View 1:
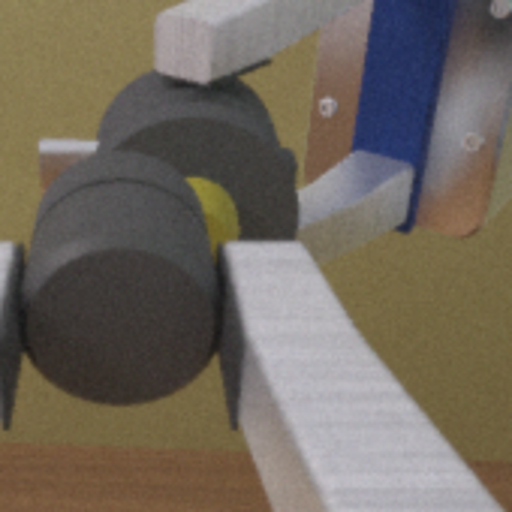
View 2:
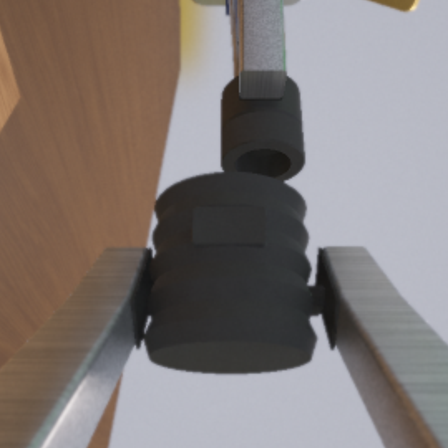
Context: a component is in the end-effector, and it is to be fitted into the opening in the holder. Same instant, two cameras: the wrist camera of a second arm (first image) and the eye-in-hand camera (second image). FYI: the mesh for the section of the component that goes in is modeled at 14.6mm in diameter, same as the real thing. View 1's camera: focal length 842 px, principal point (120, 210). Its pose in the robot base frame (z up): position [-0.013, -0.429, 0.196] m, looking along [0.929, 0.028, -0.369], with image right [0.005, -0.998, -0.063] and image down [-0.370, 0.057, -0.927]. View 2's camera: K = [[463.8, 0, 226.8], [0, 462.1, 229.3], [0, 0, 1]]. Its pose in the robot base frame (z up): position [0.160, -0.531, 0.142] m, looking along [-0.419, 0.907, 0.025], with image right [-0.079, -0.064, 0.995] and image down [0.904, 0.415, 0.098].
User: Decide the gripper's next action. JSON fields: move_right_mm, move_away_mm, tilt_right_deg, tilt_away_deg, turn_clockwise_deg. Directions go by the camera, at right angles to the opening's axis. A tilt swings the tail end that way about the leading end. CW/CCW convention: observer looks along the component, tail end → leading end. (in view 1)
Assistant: {"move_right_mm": -10.1, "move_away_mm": -9.8, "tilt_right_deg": -2, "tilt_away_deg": 0, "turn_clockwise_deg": 0}
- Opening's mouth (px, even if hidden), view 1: (120, 228)
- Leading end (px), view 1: (192, 242)
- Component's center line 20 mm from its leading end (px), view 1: (188, 188)
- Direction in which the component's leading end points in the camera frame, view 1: [-0.04, 0.44, -0.90]
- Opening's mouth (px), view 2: (262, 165)
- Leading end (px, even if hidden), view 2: (230, 184)
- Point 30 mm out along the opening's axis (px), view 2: (266, 270)
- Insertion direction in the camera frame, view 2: [0.00, -0.91, 0.42]
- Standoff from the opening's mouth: 1.26 cm
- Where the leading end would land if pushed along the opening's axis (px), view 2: (230, 140)
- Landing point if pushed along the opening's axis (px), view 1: (199, 285)

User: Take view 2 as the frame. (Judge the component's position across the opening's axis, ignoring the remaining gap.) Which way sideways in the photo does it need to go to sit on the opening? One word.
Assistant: right

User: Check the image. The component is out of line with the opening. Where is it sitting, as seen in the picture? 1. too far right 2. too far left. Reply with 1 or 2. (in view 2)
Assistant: 2
